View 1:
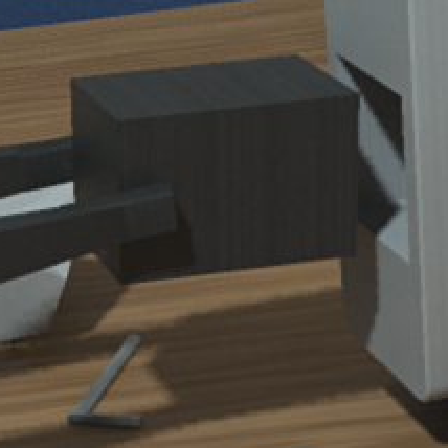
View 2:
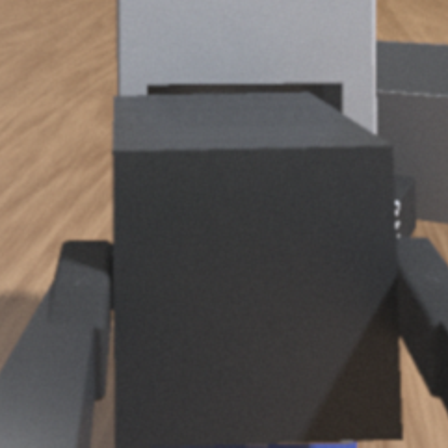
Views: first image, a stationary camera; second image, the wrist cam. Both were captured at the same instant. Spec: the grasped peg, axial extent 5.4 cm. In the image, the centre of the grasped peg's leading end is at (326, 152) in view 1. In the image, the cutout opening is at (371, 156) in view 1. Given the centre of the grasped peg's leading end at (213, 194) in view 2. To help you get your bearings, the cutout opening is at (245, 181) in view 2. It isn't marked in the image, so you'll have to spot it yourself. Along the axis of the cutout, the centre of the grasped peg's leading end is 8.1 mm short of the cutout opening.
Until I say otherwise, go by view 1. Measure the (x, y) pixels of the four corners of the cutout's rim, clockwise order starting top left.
(335, 52), (401, 95), (409, 264), (345, 210)

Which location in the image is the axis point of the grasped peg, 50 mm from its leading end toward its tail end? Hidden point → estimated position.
(113, 177)

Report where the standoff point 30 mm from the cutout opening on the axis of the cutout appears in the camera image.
(243, 179)

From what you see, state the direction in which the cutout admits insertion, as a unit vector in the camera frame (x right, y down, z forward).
[0.98, -0.18, 0.13]

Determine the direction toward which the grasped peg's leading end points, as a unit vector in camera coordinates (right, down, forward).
[0.98, -0.12, 0.17]

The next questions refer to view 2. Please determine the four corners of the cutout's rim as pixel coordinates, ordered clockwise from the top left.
(147, 84), (342, 82), (344, 279), (148, 281)

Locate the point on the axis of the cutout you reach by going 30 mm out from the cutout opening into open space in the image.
(266, 237)

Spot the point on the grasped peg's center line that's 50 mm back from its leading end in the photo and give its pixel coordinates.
(251, 283)

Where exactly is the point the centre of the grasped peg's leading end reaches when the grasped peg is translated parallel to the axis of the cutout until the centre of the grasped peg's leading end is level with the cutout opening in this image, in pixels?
(210, 181)

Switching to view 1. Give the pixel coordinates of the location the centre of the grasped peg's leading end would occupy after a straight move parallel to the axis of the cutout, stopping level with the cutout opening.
(360, 146)

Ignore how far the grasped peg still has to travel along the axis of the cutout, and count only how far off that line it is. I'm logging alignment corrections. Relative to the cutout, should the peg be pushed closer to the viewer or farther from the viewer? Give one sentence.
It should be pushed closer to the viewer.

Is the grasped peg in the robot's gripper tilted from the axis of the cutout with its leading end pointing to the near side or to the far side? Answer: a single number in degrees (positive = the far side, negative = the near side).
3

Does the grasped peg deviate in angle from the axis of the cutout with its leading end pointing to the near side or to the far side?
far side

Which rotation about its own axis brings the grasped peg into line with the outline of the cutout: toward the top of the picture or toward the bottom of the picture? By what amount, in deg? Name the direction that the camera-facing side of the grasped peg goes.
0°

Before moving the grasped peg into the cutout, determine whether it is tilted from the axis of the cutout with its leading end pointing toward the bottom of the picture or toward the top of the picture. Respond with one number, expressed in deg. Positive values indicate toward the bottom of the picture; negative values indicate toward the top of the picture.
4

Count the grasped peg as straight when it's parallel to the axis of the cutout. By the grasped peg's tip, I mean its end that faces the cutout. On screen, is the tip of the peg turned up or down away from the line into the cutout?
down
